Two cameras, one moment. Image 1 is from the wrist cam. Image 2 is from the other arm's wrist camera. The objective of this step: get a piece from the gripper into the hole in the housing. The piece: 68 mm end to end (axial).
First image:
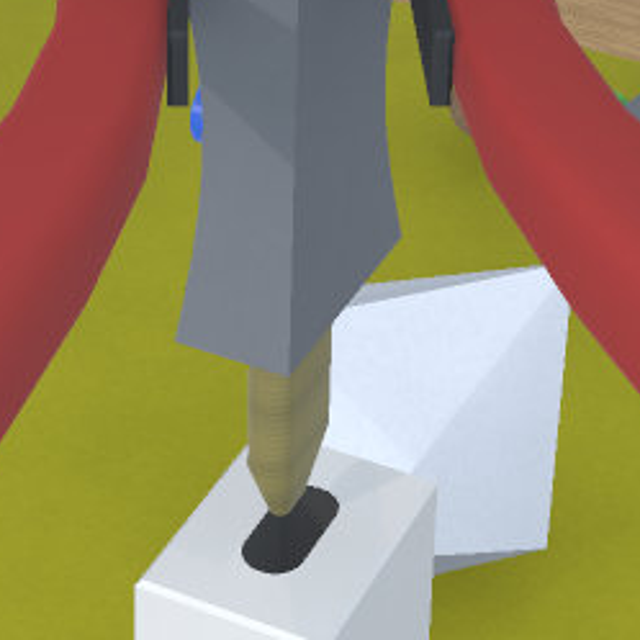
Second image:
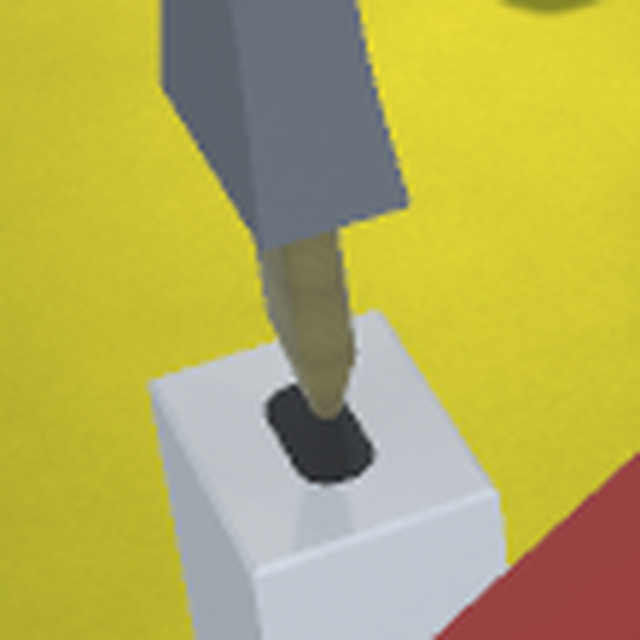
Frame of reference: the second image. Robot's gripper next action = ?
It's lined up and straight, so slide it straight in.
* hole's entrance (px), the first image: (290, 528)
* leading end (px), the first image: (287, 498)
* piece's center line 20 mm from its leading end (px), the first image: (293, 257)
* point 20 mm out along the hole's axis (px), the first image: (296, 290)
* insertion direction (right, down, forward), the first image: [0.00, 0.91, 0.42]
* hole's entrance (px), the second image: (319, 431)
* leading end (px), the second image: (320, 397)
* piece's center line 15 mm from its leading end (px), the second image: (287, 183)
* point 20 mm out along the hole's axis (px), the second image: (275, 145)
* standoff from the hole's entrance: 2.4 mm
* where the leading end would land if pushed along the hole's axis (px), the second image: (325, 430)
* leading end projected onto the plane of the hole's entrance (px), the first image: (286, 526)
